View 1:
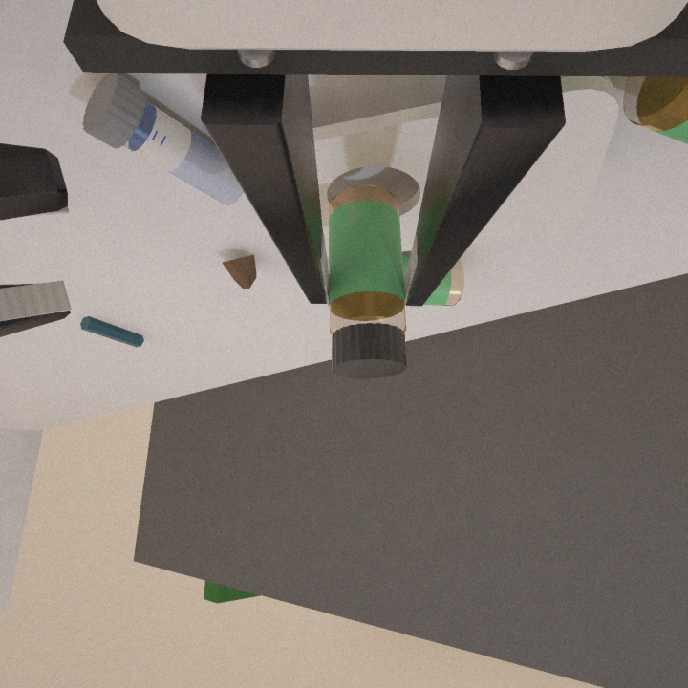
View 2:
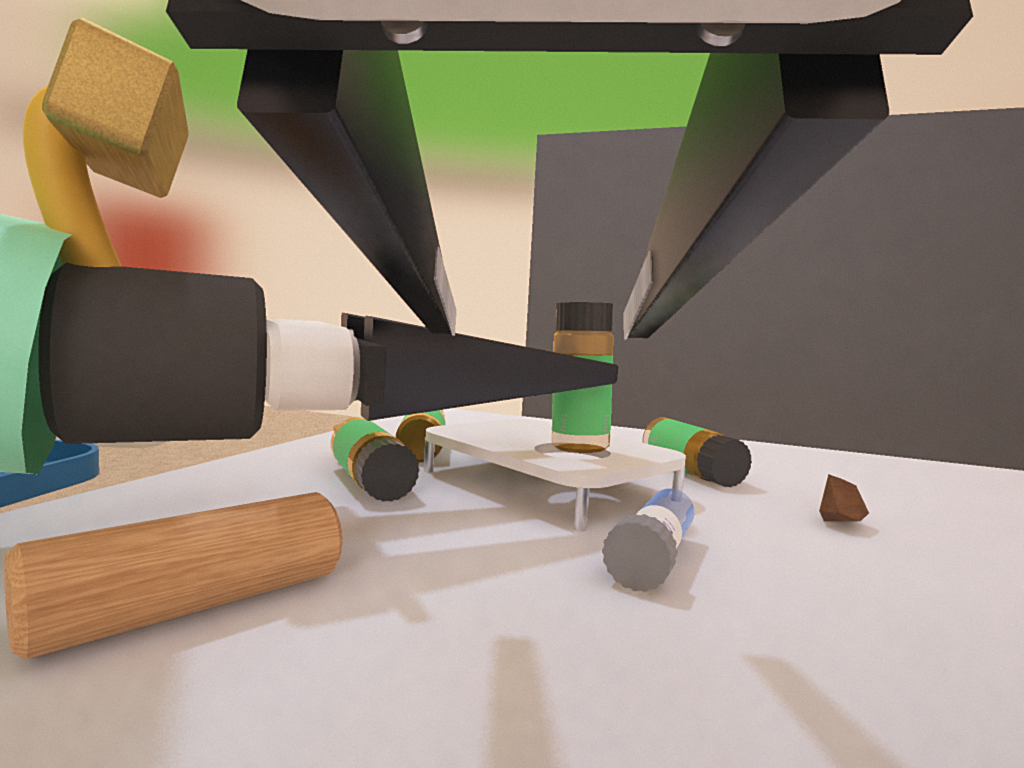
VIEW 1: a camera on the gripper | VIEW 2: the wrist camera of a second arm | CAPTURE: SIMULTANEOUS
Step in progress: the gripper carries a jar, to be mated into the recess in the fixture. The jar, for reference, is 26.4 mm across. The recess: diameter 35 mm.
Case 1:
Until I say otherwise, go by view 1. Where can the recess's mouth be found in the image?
[373, 196]
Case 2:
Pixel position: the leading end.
[363, 203]
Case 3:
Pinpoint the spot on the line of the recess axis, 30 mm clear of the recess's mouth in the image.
[373, 269]
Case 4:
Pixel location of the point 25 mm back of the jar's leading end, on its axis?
[365, 262]
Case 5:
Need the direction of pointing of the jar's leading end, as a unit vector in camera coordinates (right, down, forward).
[-0.02, -0.95, 0.31]
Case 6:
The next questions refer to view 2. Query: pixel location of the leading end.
[580, 448]
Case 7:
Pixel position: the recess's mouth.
[572, 450]
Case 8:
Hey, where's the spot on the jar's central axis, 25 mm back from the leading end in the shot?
[581, 393]
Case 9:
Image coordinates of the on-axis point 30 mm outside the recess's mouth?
[576, 385]
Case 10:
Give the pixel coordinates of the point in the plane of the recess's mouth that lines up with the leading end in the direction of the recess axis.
[580, 452]
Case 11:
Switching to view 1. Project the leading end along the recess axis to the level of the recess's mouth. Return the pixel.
[363, 199]
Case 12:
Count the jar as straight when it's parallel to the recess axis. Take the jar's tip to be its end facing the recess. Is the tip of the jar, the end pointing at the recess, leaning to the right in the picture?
No
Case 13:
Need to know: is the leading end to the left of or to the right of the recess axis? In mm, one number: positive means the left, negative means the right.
3.8
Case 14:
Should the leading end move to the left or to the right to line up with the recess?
right
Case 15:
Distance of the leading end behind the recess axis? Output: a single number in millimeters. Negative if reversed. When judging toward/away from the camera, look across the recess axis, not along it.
1.8
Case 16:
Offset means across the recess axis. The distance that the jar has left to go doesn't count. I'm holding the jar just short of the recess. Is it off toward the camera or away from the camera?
It's off away from the camera.
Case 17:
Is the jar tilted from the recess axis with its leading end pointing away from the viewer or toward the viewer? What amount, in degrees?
away, 1°
